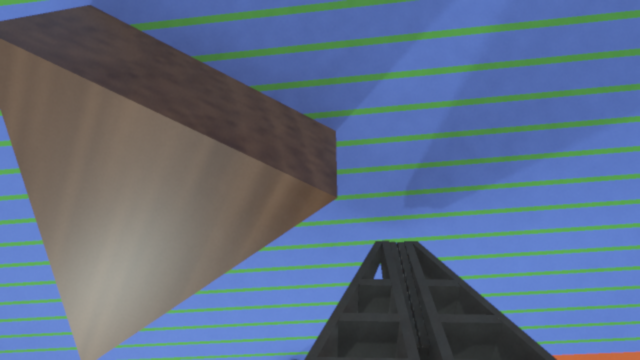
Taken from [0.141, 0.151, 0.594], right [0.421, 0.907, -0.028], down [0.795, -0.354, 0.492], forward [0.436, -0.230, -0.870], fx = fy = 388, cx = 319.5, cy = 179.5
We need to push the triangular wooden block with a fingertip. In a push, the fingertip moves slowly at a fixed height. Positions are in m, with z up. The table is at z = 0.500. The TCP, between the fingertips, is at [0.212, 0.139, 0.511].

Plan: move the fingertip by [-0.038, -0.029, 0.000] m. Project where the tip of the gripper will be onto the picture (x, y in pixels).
[233, 176]

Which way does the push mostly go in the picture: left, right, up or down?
left

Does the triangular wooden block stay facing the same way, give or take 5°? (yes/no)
no
